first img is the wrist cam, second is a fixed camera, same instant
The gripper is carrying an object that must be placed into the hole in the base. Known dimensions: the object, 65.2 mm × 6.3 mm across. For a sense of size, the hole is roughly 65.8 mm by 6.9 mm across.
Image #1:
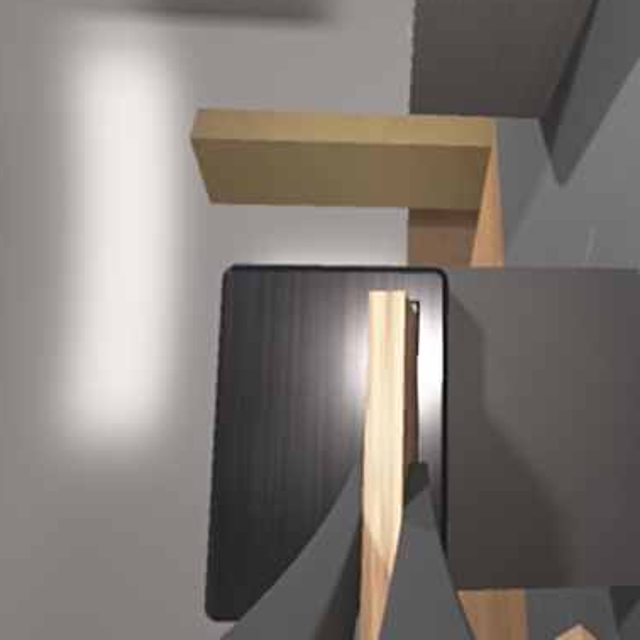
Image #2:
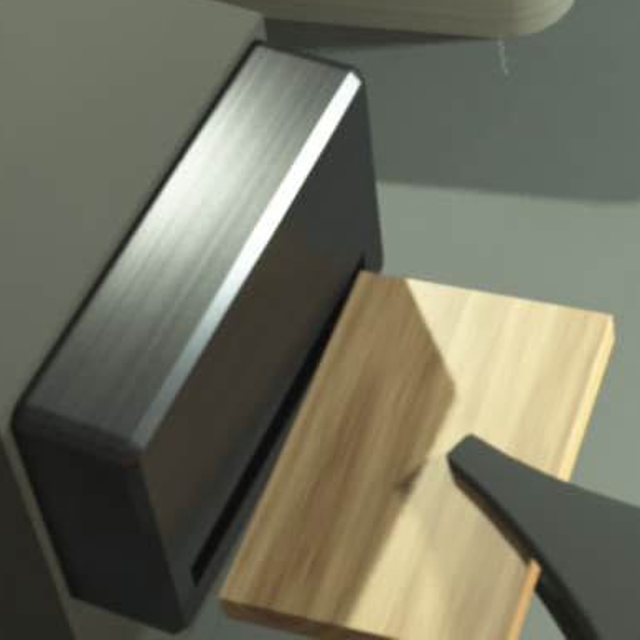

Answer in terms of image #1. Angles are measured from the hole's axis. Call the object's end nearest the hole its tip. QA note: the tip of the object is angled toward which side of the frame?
Right

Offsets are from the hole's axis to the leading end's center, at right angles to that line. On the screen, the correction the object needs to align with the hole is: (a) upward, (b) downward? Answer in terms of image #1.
(a) upward

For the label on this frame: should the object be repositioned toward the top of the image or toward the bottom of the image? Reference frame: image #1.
Top

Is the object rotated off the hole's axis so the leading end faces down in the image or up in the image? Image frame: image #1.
down

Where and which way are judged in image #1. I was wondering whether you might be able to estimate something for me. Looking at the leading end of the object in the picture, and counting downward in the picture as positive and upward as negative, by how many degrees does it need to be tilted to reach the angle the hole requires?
-5°

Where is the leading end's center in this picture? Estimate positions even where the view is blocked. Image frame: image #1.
(402, 458)

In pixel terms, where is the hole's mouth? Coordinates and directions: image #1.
(403, 441)

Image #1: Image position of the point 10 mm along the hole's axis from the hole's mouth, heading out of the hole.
(404, 448)

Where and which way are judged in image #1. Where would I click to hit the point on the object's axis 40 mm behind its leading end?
(386, 486)

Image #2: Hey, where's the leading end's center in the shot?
(296, 434)

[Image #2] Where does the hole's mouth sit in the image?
(284, 411)

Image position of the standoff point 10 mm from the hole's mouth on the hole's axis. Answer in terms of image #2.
(339, 429)

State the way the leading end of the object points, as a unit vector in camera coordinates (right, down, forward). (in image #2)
[-0.95, -0.13, 0.27]

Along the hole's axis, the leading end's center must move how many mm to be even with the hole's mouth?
4 mm

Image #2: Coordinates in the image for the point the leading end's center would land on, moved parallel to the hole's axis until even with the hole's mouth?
(276, 427)

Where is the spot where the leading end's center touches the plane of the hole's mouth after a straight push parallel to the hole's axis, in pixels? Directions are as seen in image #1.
(402, 455)

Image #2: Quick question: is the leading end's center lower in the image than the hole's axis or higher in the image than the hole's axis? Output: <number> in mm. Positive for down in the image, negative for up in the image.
+3

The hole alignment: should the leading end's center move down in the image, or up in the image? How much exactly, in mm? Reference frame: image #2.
up, 3 mm

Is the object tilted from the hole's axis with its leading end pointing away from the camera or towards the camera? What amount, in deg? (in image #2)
away, 2 degrees

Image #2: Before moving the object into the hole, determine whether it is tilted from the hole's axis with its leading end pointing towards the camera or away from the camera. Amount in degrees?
away, 2 degrees
